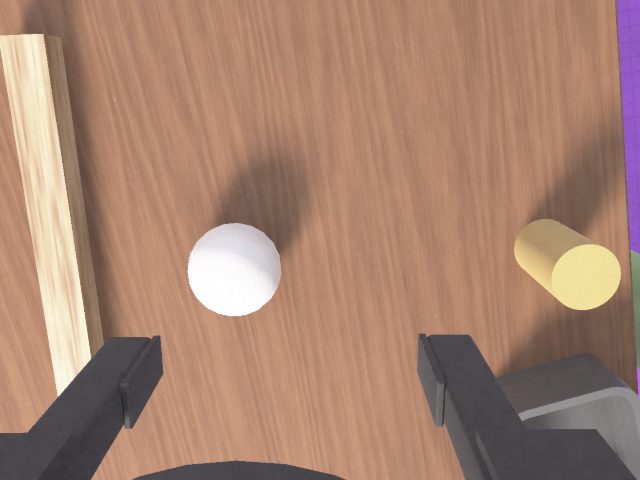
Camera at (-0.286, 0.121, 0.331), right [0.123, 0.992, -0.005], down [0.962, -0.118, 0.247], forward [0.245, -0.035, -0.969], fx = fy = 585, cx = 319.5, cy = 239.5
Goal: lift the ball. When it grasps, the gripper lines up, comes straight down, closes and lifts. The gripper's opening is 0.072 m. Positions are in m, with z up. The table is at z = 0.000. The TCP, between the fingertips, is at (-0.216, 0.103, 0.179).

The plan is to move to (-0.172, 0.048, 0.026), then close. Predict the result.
A finger catches its edge, and pushes it aside.
